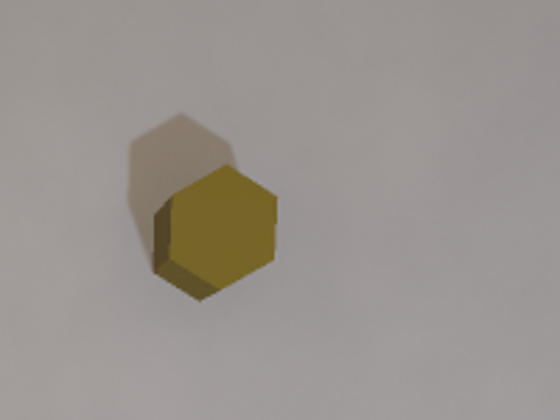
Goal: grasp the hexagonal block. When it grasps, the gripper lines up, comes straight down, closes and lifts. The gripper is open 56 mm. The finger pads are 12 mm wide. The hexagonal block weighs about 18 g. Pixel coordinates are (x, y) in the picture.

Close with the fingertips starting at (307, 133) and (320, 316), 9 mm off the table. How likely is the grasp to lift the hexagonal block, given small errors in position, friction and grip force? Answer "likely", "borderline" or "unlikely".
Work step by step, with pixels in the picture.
Way in: clear.
Between the pads: nothing. They close 10 mm to the side of it.
Answer: unlikely
